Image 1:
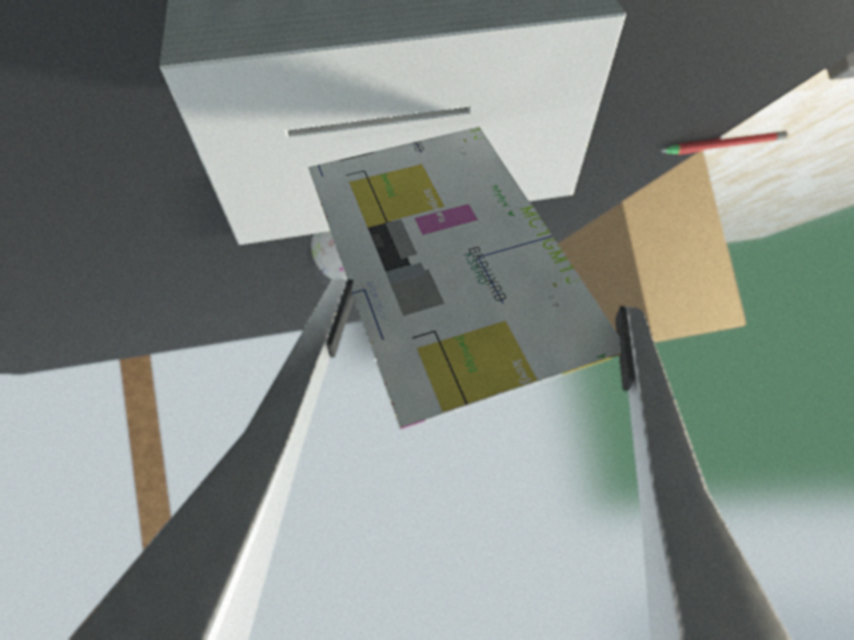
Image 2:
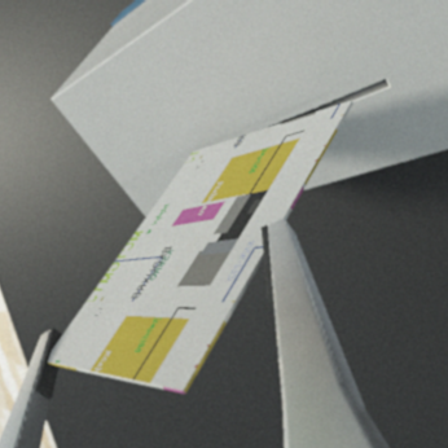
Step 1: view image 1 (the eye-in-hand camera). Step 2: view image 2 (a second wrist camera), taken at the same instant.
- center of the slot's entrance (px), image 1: (380, 121)
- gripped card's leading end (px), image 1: (396, 146)
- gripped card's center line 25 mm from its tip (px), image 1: (424, 201)
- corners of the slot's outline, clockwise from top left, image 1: (287, 130), (469, 107), (468, 113), (288, 136)
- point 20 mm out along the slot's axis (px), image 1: (390, 166)
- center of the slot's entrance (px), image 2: (286, 124)
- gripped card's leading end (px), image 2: (261, 130)
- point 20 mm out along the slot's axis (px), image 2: (265, 167)
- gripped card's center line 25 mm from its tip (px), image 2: (221, 191)
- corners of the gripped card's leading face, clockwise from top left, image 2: (196, 150), (346, 101), (348, 104), (197, 152)
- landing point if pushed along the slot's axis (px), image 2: (268, 116)
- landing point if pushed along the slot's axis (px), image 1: (392, 132)
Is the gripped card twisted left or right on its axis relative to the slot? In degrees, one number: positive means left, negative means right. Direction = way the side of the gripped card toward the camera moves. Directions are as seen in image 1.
0
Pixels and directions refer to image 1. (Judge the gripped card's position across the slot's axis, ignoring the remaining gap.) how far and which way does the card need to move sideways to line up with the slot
2.8 mm left
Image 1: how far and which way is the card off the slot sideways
2.8 mm right
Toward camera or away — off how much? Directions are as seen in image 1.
4.7 mm away from the camera.
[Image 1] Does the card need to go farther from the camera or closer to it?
Closer to the camera, by 4.7 mm.
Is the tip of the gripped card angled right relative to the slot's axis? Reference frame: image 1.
no
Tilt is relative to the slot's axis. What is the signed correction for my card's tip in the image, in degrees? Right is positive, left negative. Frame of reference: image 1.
8°
